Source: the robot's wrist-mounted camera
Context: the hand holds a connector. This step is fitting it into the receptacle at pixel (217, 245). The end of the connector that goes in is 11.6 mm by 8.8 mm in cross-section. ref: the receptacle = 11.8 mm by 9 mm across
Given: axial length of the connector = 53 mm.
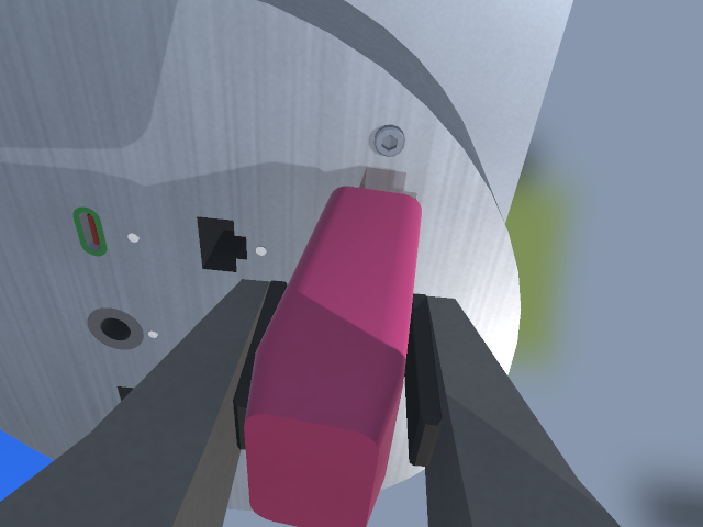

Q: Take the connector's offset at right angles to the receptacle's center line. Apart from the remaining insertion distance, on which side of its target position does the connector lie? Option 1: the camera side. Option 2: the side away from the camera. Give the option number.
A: 1
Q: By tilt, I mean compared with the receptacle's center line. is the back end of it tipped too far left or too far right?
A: left
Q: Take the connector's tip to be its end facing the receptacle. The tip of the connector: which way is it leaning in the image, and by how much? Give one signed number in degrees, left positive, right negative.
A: -6°
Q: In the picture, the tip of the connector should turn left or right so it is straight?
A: left
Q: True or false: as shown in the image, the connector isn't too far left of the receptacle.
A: True
